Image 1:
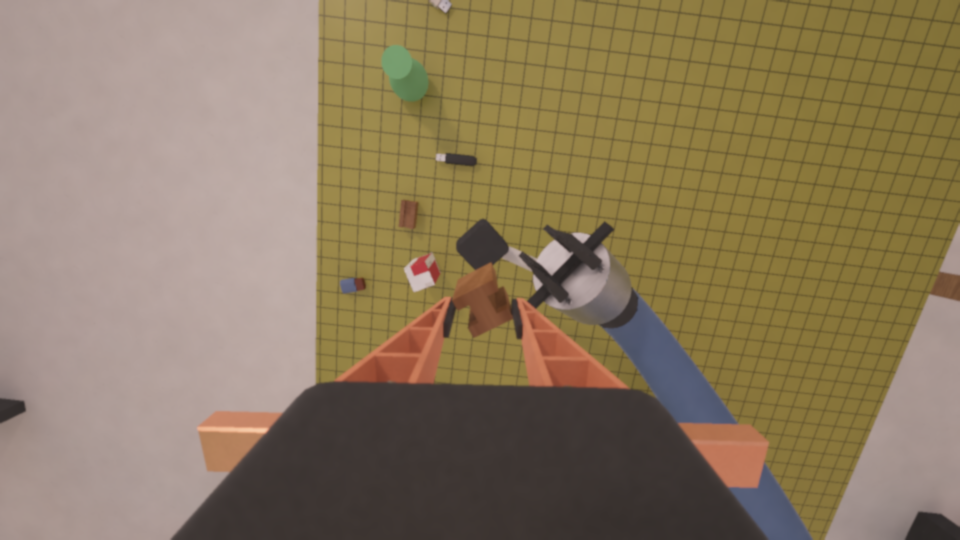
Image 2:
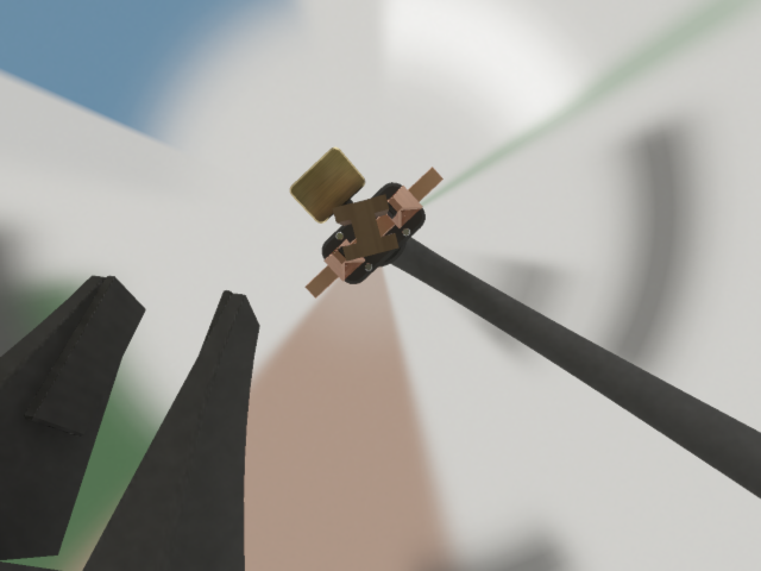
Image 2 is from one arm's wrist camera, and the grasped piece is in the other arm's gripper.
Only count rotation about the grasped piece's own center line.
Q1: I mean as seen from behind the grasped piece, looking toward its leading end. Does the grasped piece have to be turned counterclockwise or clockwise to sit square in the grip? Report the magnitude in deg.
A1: Clockwise, 28°

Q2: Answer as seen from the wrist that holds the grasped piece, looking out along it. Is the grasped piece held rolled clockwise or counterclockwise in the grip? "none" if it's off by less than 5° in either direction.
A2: Counterclockwise

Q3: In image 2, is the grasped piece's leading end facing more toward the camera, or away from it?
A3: Toward
